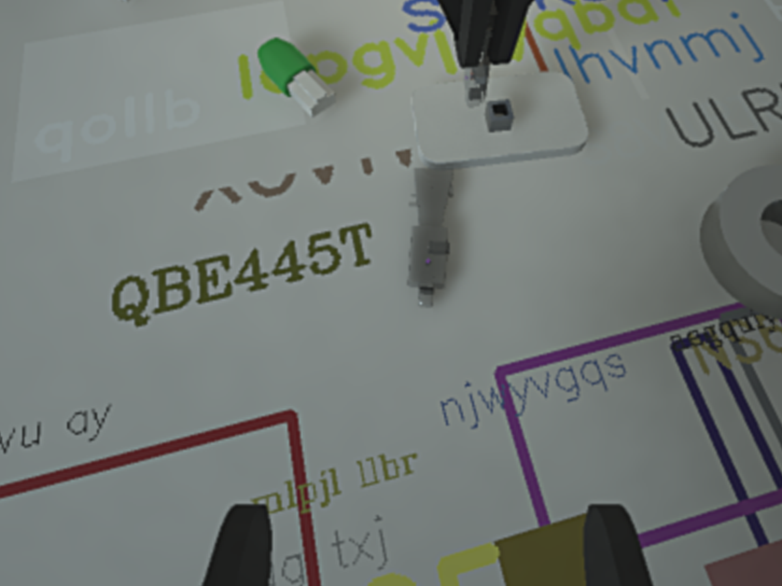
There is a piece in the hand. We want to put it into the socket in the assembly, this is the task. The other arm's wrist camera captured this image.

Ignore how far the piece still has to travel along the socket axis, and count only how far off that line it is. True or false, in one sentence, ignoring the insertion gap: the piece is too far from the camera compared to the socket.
False, it is not too far from the camera.

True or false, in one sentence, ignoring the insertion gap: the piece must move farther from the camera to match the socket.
True, it must move farther from the camera.

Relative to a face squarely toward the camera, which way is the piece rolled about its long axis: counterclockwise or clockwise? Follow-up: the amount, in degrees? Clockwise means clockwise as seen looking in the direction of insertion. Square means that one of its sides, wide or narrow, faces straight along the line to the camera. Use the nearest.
Unclear from this view: probably between 6 degrees counterclockwise and 47 degrees counterclockwise. A closer look or another angle would help.

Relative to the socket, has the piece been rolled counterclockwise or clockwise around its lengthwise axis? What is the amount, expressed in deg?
Unclear from this view: somewhere between 9 degrees clockwise and 31 degrees counterclockwise. A closer look or another angle would help.

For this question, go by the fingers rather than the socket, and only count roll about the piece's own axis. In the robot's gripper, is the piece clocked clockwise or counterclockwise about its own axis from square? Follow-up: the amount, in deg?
Unclear from this view: probably between 8 degrees clockwise and 33 degrees counterclockwise. I'd look again from closer, or from another side.

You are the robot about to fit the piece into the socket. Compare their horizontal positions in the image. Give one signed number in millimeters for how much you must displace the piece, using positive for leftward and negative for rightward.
-10.5 mm

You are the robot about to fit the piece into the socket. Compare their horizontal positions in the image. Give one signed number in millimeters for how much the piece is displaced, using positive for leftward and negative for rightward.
+10.5 mm
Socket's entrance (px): [500, 109]
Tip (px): [472, 102]
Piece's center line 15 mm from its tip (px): [475, 75]
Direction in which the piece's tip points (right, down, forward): [-0.01, 0.57, 0.82]
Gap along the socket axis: 6.6 mm
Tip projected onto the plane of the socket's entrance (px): [471, 112]
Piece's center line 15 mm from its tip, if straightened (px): [476, 77]
